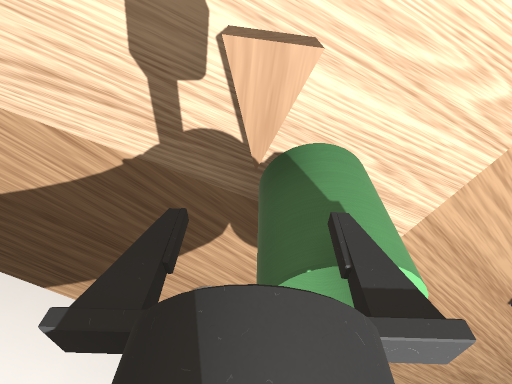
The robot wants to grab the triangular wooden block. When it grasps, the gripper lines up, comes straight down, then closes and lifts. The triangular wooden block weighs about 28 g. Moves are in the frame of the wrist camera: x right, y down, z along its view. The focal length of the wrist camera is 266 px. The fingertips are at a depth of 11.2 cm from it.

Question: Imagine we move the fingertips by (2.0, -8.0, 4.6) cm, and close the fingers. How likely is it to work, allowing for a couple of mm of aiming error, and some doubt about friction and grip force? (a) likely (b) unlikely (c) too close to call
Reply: b
